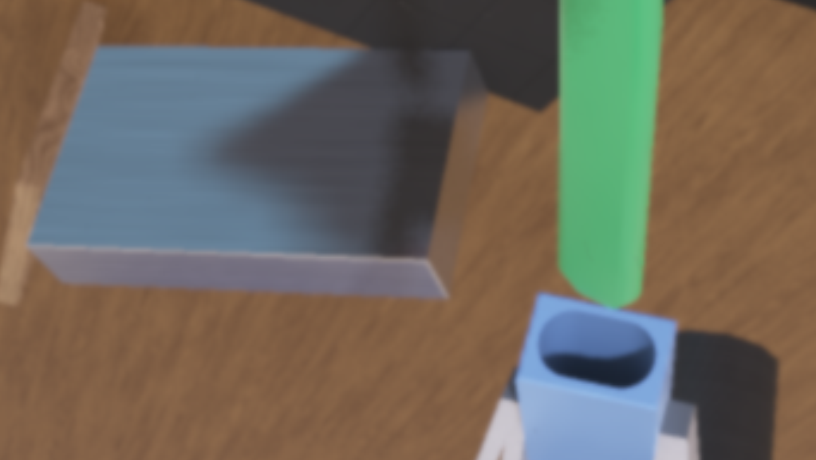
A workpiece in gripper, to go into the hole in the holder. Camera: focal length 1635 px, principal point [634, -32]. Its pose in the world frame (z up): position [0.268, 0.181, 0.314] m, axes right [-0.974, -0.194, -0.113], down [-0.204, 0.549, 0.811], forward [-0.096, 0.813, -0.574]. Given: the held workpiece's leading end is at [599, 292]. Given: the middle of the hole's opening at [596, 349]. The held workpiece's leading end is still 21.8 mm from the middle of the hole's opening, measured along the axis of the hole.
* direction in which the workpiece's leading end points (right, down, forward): [-0.04, 0.65, 0.76]
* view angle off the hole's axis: 20°
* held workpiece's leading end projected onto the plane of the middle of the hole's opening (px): [600, 354]
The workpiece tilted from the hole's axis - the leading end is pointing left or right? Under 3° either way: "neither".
neither
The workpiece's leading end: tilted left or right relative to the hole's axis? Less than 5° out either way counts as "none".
none
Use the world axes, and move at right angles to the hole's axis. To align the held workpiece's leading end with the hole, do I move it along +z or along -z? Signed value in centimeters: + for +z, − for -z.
-0.1
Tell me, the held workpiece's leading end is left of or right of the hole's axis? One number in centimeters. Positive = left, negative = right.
0.0
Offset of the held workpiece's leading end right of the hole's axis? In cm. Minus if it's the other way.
0.0
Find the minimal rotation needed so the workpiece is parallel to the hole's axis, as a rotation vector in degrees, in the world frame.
[-8, -1, 1]
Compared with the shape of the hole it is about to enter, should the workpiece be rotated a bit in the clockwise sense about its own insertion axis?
No
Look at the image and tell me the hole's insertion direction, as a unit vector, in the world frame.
[-0.18, 0.98, -0.03]
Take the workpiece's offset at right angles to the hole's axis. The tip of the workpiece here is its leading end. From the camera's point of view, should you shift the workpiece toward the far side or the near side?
The far side
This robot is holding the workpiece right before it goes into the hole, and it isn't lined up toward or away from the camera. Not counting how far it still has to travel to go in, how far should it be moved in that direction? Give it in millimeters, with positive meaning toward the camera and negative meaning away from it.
-1 mm
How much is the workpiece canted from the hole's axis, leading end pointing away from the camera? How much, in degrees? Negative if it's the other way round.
-8
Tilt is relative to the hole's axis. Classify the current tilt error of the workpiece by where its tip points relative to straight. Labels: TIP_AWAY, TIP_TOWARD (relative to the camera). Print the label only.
TIP_TOWARD
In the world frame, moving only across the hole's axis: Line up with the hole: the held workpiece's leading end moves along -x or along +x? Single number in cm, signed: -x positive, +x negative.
-0.1
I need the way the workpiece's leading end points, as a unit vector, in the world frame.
[-0.17, 0.98, 0.10]
